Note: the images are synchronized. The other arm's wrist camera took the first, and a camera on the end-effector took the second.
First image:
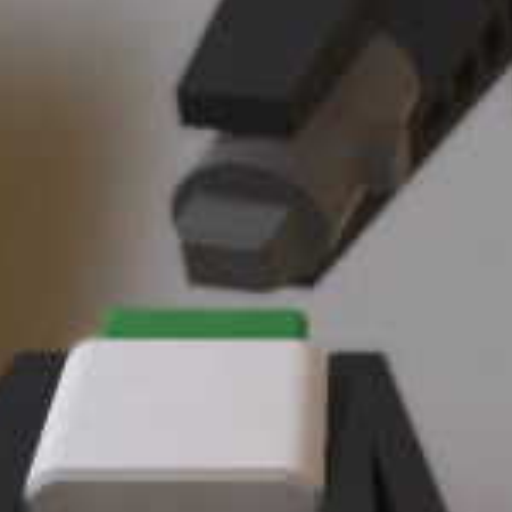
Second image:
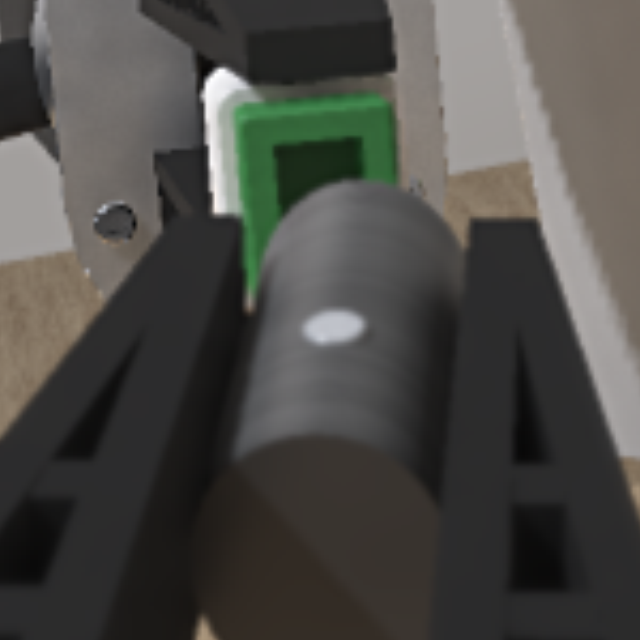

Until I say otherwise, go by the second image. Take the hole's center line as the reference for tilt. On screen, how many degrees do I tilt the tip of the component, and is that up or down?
19°, down
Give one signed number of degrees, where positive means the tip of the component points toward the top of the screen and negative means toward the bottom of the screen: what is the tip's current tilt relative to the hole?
19
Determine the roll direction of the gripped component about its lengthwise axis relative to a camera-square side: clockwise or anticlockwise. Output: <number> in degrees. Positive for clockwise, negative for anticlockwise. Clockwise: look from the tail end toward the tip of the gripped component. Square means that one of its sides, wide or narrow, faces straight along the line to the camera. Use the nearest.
-10
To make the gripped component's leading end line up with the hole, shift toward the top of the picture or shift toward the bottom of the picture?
down
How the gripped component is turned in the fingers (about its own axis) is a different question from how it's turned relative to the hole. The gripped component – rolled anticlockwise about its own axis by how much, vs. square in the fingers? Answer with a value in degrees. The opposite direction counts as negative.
0
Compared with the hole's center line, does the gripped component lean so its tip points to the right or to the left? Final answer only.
right
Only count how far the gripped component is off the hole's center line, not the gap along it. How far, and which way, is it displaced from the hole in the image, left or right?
1.3 mm right
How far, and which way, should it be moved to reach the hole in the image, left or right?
1.3 mm left
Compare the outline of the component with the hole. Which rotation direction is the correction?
Counterclockwise
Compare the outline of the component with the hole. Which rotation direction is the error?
Clockwise
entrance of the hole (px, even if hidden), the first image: (208, 376)
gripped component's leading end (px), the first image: (221, 268)
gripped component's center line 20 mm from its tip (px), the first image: (305, 139)
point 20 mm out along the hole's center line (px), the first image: (228, 257)
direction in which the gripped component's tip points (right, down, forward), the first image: [-0.31, 0.54, -0.78]
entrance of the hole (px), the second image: (323, 206)
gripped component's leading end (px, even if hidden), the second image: (375, 242)
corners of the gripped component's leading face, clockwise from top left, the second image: (337, 191), (411, 192), (413, 293), (340, 292)
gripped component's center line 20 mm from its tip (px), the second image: (344, 430)
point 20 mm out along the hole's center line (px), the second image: (352, 253)
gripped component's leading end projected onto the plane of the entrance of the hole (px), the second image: (342, 195)
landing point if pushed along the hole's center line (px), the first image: (200, 393)
